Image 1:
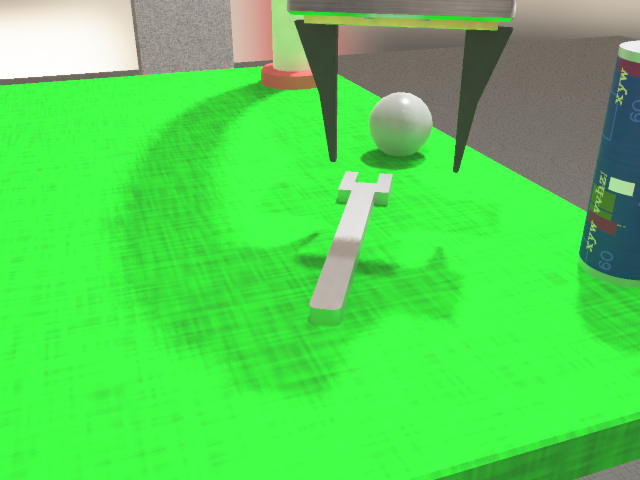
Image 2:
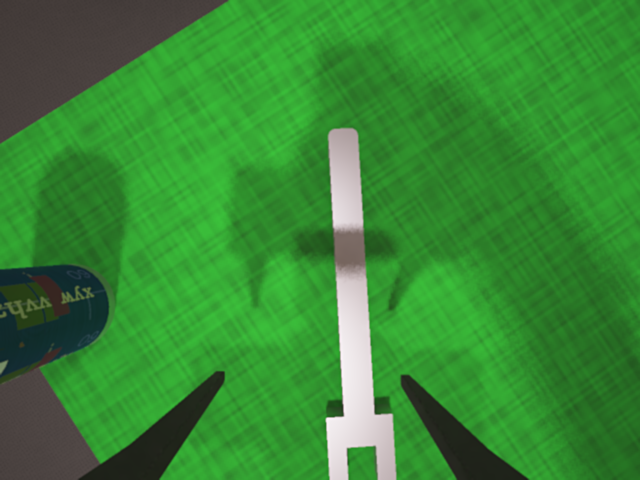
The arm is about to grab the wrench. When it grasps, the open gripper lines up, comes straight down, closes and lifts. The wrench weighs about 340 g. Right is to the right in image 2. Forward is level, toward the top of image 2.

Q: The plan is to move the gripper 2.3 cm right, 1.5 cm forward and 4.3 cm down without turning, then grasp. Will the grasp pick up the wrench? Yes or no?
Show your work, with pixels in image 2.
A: Open fingertips: [286, 317] and [416, 320]
Their height above the table: 0.4 cm
Way in: clear.
The fingers overlap it by 0.6 cm from their tips.
Width at the pads: 1.7 cm
Once gripped, the pads press on it about 5° from head-on.
Weight: about 340 g
Center of mass: [352, 319], 0.1 cm horizontally from the middle of where it's gripped
The pads can hold that.
Answer: Yes
